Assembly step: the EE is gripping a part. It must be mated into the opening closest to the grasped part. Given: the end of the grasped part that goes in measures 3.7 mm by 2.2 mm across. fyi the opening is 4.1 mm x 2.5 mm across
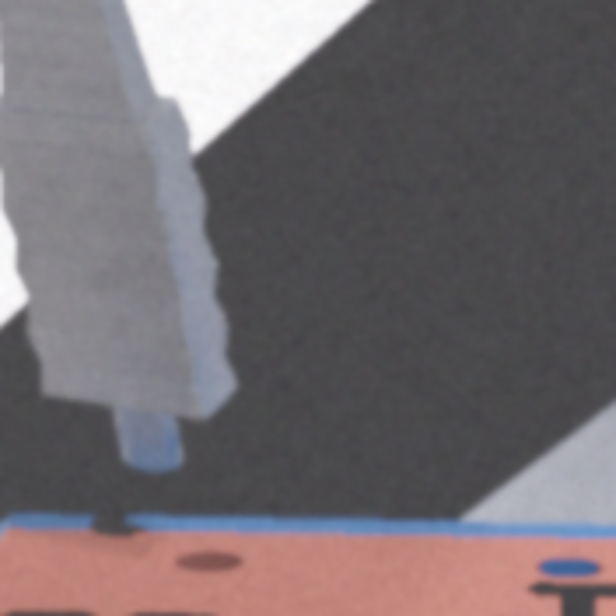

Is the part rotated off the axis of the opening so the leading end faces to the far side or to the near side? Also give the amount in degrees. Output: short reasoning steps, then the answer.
If it were straight, the part would be seen about 64° from end-on
It's seen about 58° from end-on
Its tail end leans 64 - 58 = 6° to the near side, so its leading end points to the far side
So: Far side, 6°
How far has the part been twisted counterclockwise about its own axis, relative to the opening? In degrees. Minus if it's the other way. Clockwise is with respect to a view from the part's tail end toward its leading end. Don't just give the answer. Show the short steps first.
Across its leading end, its midline runs from (125, 455) to (181, 464)
Matched to the opening, that would run from (122, 461) to (185, 458)
So it's rolled about 20° clockwise
So: -20
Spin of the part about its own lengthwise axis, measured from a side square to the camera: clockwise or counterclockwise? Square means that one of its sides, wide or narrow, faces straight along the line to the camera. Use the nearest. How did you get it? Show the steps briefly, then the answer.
Across its leading end, its midline runs from (125, 455) to (181, 464)
Square to the camera, that would run from (121, 466) to (185, 454)
So it's rolled about 35° clockwise
So: Clockwise
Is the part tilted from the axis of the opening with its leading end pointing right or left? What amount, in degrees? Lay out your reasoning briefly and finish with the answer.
Leading end at (153, 460)
20 mm back along its center line: (87, 139)
If it were straight, that would be at (123, 121)
The difference has a component of 36.1 px left
At about 19.45 px/mm, that's 36.1 / 19.45 = 1.9 mm
Its tail end leans asin(1.9 / 20) = 5° that way, so its leading end points right
So: Right, 5°
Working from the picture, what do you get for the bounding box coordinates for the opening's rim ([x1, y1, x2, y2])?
[174, 551, 243, 572]
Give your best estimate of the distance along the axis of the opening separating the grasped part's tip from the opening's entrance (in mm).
6.6 mm
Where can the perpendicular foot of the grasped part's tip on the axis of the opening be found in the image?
(201, 461)
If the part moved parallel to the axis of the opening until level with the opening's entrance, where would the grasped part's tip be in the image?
(162, 560)
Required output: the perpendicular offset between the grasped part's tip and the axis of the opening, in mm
2.8 mm
